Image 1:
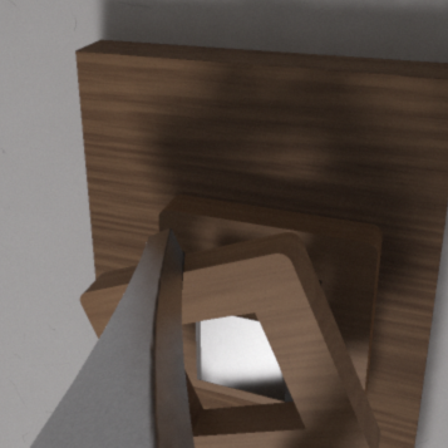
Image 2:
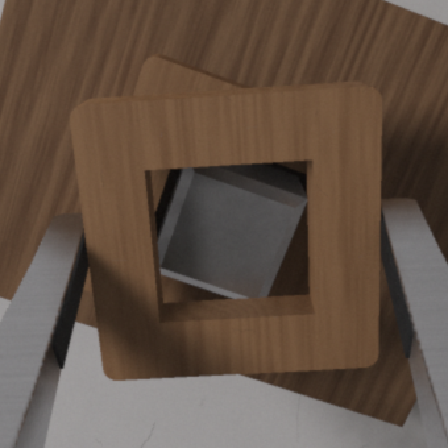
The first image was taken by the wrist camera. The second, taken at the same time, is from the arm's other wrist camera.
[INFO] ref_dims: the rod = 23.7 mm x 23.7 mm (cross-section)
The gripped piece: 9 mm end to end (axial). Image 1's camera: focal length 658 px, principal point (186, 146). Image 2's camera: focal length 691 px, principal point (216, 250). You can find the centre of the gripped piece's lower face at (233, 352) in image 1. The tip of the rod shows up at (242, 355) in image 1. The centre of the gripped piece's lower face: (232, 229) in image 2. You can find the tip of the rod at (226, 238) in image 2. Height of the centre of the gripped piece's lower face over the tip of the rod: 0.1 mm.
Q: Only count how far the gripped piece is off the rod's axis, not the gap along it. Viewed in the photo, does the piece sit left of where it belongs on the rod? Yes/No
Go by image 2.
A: No
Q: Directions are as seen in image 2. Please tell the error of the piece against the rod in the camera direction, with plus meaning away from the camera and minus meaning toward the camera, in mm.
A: -1.8 mm
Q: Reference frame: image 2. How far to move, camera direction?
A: 1.8 mm away from the camera.
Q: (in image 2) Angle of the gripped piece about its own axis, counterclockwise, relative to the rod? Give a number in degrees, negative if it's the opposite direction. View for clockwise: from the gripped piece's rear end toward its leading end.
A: +24
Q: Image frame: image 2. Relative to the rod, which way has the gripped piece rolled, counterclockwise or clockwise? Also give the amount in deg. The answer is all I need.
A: counterclockwise, 24°
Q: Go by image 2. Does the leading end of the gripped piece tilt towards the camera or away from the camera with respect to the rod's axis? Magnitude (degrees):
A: 0°
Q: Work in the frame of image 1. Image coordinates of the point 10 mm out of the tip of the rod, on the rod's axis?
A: (228, 385)
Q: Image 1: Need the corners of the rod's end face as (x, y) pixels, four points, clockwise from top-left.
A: (200, 309), (287, 328), (284, 401), (201, 380)
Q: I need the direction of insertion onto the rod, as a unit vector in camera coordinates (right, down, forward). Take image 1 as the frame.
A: [0.37, -0.35, 0.86]
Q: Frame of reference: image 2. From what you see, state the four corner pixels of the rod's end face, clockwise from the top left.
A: (194, 172), (295, 208), (256, 300), (160, 267)
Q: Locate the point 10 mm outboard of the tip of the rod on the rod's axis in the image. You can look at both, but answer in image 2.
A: (227, 256)
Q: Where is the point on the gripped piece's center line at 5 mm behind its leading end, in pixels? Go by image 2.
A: (232, 237)
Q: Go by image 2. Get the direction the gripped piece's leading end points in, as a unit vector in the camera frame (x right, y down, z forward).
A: [0.01, -0.33, 0.94]
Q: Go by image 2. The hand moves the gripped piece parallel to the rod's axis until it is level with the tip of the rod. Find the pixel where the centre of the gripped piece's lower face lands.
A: (232, 229)
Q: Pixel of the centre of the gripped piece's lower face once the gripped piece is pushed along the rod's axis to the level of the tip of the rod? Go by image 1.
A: (233, 352)
